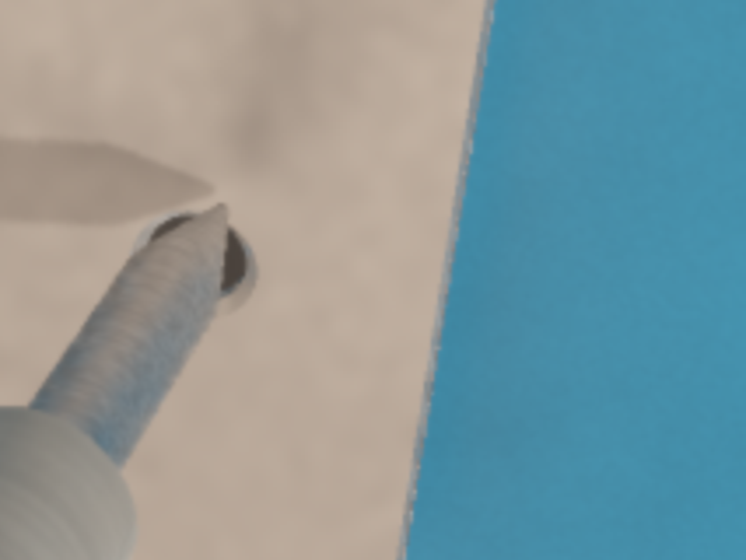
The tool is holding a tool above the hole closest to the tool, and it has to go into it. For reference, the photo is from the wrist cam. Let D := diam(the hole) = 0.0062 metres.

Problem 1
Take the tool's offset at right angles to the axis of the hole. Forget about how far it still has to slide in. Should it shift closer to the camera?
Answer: No
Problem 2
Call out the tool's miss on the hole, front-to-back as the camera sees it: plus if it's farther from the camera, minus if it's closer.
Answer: -6.0 mm
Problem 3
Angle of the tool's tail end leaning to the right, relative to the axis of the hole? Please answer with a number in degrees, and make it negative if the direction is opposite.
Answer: -9
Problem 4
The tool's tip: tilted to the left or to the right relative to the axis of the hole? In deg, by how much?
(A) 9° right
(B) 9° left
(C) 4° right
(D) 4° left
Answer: A
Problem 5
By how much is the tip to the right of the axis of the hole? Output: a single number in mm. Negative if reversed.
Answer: 0.6
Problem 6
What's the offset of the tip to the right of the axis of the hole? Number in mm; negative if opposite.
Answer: 0.6
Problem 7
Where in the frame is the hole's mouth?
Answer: (193, 266)
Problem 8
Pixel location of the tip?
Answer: (222, 209)
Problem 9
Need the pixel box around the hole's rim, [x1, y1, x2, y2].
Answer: [143, 222, 244, 309]
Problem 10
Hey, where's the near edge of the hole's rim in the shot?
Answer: (207, 225)
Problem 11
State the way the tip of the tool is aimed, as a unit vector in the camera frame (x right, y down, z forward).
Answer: [0.34, -0.32, 0.88]
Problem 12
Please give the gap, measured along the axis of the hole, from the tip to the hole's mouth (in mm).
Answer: 2.1
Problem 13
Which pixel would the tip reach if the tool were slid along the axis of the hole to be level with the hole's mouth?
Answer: (228, 189)
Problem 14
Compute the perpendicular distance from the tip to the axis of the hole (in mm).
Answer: 6.0
